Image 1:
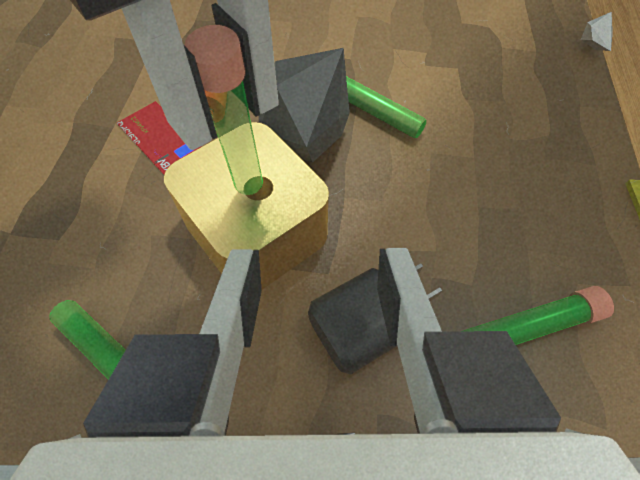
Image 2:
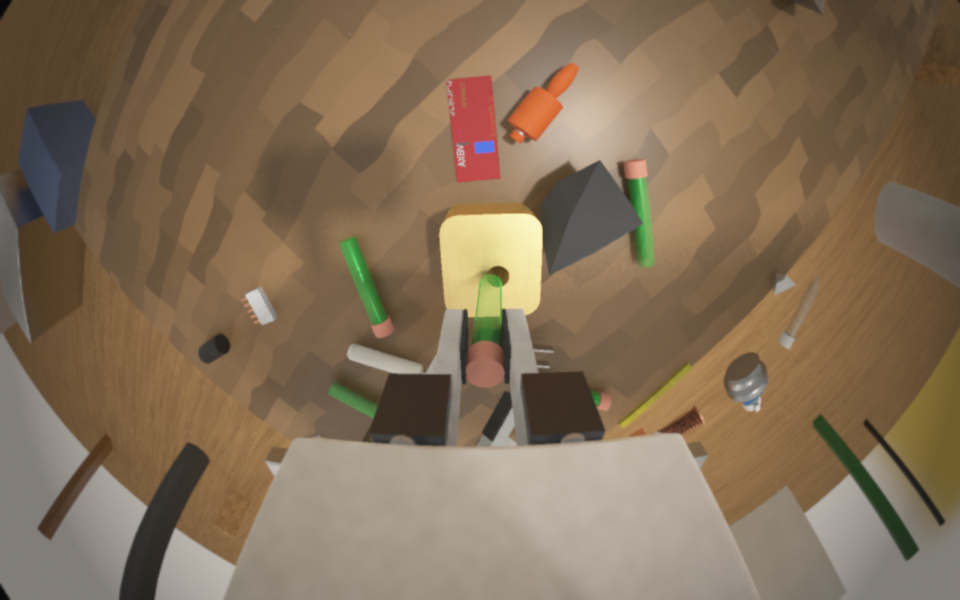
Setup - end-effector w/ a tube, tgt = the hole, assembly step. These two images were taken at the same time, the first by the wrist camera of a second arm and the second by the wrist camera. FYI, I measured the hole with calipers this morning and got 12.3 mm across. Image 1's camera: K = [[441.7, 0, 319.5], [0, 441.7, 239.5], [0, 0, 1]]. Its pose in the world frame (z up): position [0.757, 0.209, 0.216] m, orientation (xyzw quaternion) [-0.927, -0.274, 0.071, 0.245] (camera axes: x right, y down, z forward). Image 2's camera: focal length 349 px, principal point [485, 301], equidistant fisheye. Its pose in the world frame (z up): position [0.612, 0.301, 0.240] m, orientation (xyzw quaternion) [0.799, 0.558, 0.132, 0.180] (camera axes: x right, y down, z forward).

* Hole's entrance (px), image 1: [258, 188]
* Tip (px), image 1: [248, 183]
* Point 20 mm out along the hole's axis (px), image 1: [252, 155]
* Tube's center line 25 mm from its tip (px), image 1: [238, 144]
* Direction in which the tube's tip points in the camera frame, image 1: [-0.01, 0.40, 0.91]
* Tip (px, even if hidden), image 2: [490, 283]
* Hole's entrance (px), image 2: [498, 276]
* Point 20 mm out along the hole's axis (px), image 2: [499, 292]
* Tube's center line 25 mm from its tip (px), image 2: [488, 309]
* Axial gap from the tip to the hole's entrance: 7.3 mm
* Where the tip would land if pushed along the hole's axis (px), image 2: [490, 278]
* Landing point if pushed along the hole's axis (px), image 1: [251, 194]

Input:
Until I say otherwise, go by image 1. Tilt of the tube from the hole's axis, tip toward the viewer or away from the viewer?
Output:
Away

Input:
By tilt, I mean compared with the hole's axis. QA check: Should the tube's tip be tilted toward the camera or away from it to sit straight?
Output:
The tip should be tilted 6° toward the camera.

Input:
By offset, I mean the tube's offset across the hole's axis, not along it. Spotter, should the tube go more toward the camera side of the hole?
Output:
No

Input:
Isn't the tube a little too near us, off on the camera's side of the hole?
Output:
Yes

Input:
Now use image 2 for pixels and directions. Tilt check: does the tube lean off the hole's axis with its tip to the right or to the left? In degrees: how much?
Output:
4° right

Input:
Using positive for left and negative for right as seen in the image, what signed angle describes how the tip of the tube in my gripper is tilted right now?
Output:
-4°
